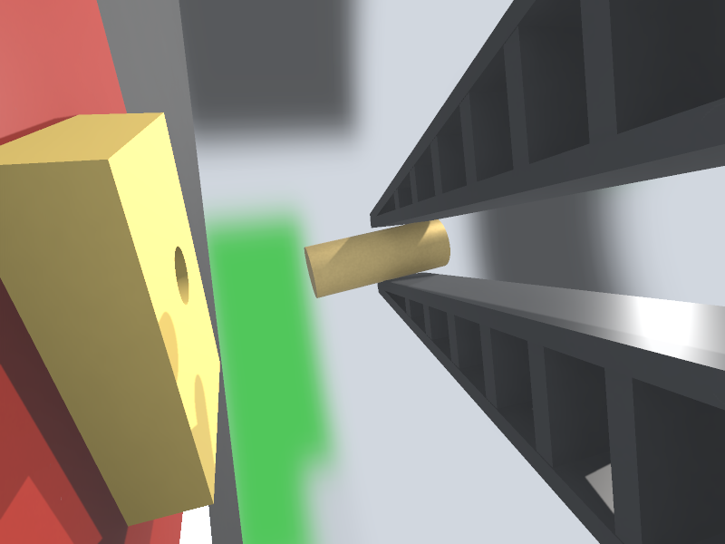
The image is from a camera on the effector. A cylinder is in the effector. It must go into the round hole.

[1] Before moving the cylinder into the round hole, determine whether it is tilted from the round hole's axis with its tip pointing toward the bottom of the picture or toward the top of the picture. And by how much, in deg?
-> 6 degrees down
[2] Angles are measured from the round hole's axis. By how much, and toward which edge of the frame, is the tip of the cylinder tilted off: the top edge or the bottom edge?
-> 6° toward the bottom edge
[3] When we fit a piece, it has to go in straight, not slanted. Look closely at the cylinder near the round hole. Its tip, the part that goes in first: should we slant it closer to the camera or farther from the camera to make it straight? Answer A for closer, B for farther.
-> A
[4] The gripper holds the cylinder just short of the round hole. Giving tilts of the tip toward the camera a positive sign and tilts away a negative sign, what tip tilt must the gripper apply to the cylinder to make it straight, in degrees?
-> +2°
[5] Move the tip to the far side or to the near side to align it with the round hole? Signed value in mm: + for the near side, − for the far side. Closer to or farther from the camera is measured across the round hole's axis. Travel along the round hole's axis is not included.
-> -0.3
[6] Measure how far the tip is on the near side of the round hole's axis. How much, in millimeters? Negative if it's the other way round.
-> 0.3
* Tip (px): (310, 272)
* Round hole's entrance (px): (182, 275)
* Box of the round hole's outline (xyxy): [174, 246, 189, 304]
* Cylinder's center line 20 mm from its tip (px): (372, 257)
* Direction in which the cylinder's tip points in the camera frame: [-0.95, 0.23, -0.21]
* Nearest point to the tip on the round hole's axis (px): (308, 260)
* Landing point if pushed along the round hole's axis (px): (184, 289)
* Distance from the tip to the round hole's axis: 3.9 mm
